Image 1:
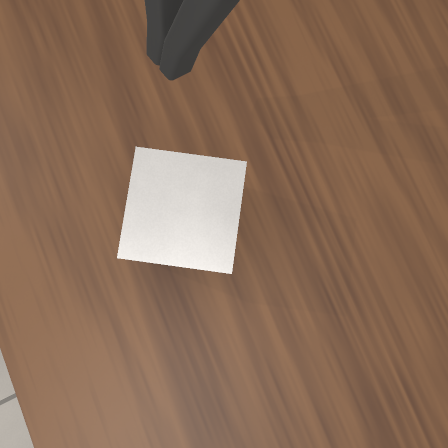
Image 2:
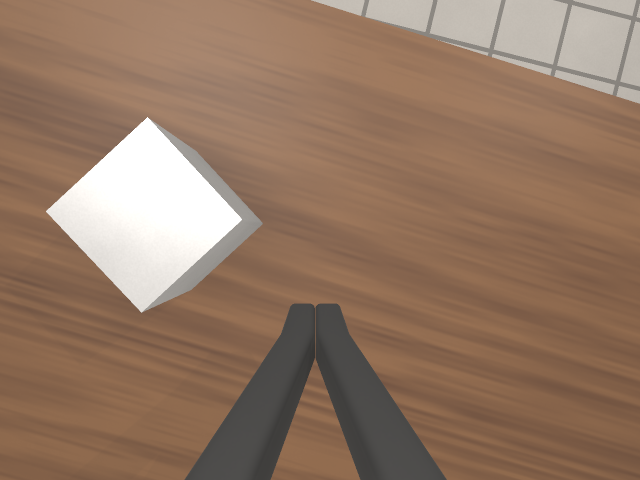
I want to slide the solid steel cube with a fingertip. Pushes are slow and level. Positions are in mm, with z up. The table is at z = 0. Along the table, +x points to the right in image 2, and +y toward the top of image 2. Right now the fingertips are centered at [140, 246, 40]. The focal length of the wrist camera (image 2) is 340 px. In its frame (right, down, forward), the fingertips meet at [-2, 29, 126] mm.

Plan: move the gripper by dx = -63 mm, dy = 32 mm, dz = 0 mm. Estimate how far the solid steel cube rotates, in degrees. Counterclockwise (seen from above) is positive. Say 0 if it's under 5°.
-26

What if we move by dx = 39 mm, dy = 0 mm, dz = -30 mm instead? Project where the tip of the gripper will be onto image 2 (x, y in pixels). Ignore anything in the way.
[399, 302]

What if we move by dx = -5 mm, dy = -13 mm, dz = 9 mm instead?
[301, 363]
